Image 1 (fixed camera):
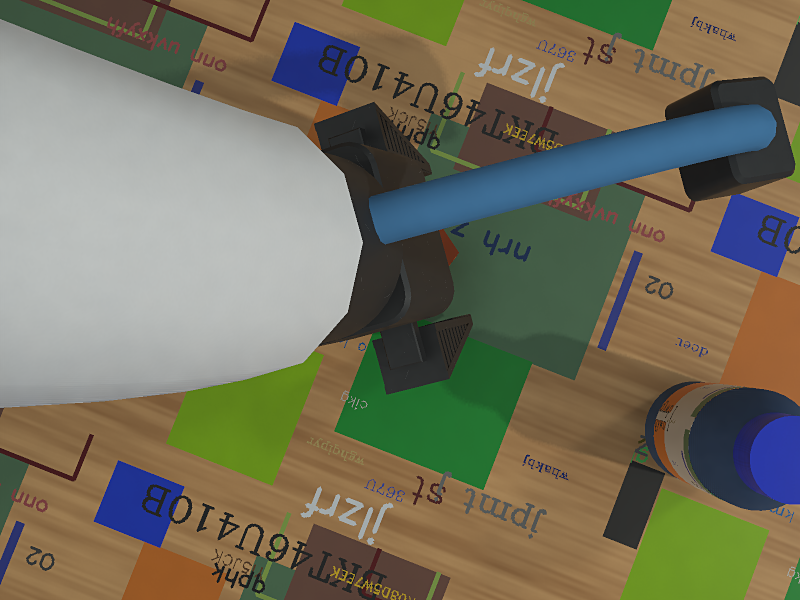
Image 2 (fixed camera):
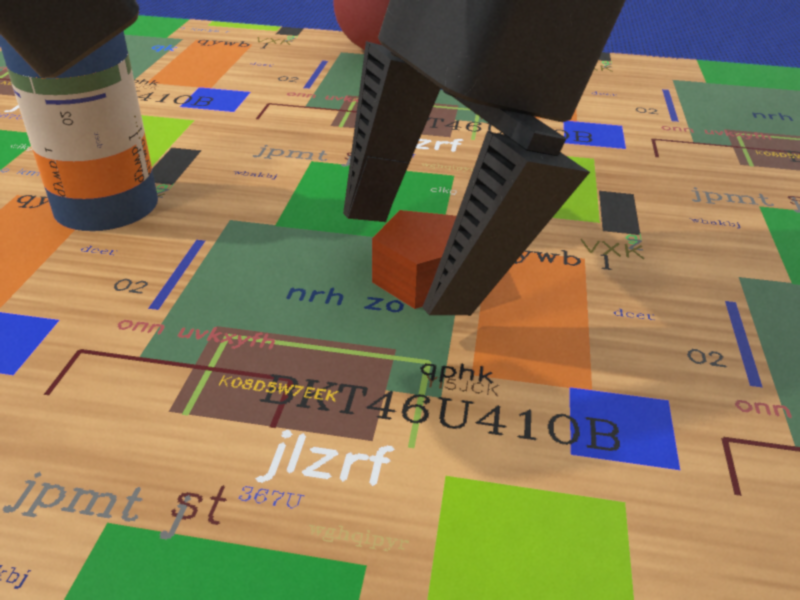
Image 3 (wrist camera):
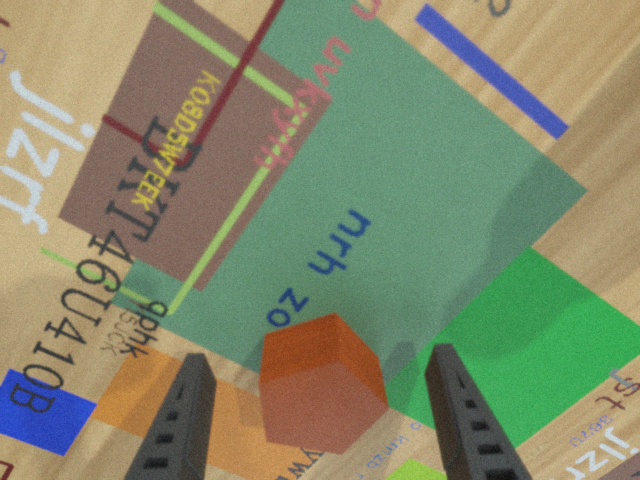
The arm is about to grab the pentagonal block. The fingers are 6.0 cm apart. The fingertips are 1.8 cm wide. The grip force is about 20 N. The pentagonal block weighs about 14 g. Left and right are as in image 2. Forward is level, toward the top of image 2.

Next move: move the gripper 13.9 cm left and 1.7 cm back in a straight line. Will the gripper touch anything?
Yes.
